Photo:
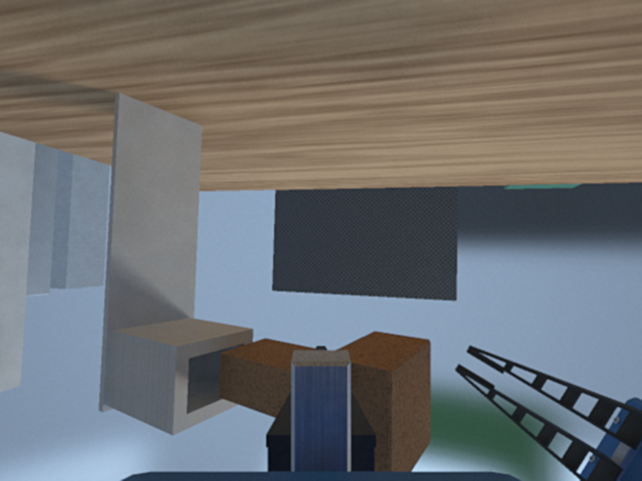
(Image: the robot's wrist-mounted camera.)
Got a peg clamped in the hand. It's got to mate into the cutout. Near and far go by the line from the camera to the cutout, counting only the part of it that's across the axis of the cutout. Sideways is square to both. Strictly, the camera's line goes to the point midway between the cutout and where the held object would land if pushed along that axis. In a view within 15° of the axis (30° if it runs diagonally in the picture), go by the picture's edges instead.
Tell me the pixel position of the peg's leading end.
(244, 365)

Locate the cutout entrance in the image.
(217, 375)

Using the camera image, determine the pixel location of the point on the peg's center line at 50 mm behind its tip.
(320, 386)

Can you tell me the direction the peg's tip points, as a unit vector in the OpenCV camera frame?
[-0.83, 0.00, 0.55]

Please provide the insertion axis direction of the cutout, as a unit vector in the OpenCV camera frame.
[-0.85, 0.00, 0.53]

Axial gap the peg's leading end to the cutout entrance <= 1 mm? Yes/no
Yes

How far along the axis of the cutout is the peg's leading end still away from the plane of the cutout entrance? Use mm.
1 mm

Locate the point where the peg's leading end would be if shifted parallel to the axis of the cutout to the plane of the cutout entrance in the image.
(243, 365)

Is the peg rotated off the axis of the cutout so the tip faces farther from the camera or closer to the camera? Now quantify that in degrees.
Farther, 1.5 degrees

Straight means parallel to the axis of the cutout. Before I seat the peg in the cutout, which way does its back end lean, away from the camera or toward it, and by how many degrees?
Toward the camera, by 1.5 degrees.

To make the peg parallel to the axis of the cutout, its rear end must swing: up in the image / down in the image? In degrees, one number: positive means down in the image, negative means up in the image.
-0.8

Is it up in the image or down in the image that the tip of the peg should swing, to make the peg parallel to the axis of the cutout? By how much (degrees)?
Down, 0.8 degrees

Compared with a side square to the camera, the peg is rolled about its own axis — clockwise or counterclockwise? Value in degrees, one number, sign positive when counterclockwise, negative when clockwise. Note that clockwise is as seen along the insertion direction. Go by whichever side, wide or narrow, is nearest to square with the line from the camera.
+26.1

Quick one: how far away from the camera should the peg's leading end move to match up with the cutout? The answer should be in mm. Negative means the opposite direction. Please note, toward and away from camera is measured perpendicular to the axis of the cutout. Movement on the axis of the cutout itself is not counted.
-16
